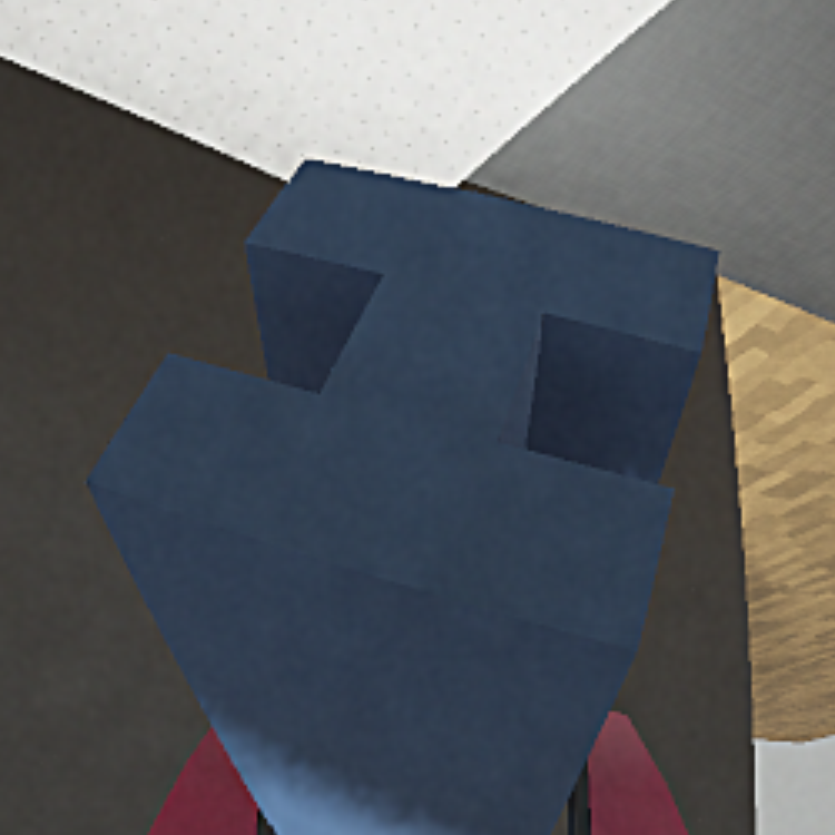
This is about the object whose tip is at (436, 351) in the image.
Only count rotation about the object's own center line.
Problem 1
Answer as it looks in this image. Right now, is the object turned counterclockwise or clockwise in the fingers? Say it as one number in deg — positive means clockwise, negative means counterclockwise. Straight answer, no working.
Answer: 16
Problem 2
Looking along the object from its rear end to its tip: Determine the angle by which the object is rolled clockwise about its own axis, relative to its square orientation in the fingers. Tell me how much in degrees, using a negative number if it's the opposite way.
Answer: -16
